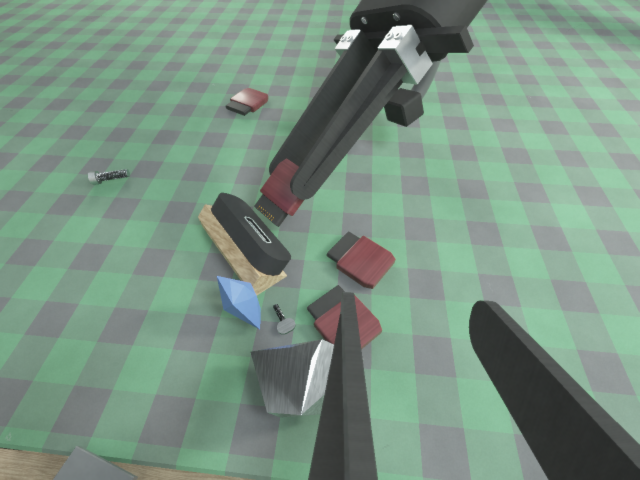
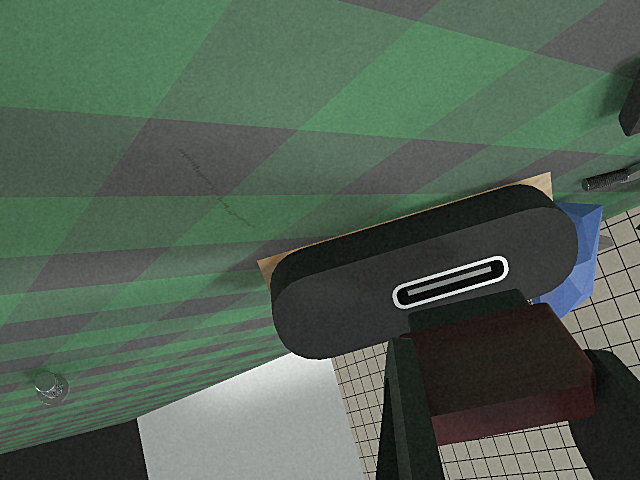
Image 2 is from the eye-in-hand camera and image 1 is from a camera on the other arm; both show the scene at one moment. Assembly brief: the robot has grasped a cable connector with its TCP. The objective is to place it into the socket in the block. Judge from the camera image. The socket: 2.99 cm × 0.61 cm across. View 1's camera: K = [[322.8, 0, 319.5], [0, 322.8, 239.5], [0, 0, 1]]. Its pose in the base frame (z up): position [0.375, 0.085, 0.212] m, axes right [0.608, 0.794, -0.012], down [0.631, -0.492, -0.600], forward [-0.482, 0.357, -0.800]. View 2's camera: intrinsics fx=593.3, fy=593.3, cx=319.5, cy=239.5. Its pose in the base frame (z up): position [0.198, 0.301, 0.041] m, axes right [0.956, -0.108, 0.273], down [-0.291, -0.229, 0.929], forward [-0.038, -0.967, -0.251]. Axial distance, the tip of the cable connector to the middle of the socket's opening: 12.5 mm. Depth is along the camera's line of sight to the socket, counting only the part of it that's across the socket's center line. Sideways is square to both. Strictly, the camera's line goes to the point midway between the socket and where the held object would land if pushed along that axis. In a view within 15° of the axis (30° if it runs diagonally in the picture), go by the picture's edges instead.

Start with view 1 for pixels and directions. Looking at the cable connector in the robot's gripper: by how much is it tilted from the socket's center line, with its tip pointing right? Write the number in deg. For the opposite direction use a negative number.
-3
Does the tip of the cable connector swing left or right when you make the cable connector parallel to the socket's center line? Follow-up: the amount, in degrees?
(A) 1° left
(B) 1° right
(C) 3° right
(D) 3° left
C
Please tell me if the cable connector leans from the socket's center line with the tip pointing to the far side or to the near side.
near side
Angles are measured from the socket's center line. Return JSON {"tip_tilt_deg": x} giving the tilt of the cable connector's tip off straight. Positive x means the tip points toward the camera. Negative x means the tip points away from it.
{"tip_tilt_deg": 13}
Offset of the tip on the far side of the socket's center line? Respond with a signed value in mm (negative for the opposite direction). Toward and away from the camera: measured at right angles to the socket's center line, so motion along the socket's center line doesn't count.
0
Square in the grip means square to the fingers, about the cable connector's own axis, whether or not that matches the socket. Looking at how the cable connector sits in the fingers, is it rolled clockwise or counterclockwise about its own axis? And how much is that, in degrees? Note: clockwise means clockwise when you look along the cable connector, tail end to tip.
18° counterclockwise
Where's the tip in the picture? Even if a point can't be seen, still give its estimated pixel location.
(266, 216)
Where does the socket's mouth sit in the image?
(257, 229)
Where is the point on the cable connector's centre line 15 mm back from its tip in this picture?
(277, 200)
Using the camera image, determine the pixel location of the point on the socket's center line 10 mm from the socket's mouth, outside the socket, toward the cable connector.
(264, 219)
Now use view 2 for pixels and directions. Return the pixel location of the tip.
(464, 309)
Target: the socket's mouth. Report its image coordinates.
(450, 282)
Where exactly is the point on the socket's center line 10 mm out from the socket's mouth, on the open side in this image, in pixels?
(462, 304)
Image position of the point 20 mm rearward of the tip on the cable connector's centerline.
(481, 349)
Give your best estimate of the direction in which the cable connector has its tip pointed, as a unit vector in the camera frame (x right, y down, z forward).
[0.04, -0.34, 0.94]
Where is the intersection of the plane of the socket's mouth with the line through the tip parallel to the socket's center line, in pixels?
(449, 282)
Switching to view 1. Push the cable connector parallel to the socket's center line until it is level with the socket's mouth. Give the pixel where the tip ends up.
(257, 229)
